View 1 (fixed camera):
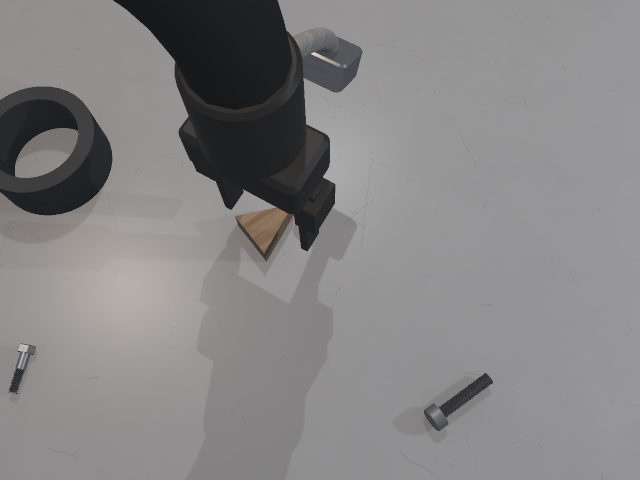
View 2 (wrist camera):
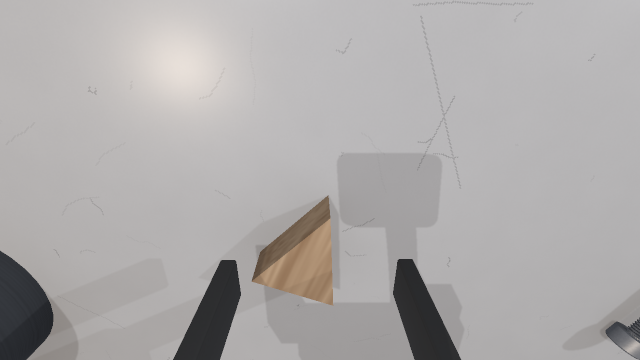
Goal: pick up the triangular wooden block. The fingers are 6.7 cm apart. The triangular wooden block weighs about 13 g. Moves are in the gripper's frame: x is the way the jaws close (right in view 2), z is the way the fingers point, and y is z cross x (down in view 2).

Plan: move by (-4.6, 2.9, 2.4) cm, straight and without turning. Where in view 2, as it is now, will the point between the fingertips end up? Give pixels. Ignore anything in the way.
(234, 285)

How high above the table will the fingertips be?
0.6 cm

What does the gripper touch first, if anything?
The triangular wooden block

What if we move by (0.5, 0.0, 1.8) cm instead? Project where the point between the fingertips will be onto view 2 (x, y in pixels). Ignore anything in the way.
(327, 249)
